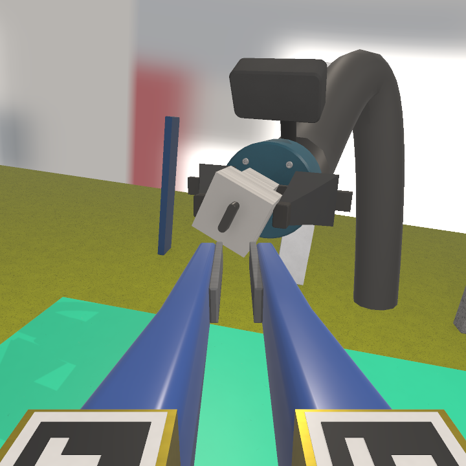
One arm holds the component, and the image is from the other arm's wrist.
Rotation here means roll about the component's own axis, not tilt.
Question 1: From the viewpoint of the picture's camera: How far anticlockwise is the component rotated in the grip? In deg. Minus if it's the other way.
-25

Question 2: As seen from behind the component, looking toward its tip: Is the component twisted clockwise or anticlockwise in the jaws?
Anticlockwise

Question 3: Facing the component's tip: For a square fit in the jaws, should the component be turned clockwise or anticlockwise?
Anticlockwise

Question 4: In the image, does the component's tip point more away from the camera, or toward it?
Toward
